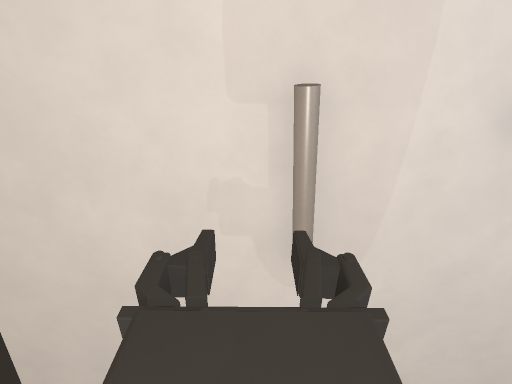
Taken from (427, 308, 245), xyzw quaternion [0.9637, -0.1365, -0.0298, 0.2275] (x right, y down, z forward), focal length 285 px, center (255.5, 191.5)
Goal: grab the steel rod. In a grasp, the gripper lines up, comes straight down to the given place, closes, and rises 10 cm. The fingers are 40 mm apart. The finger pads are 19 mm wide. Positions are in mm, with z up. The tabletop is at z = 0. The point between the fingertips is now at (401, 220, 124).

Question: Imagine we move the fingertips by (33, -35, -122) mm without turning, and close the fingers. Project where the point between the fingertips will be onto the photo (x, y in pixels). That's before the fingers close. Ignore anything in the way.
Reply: (297, 186)

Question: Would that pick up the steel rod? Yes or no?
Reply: Yes
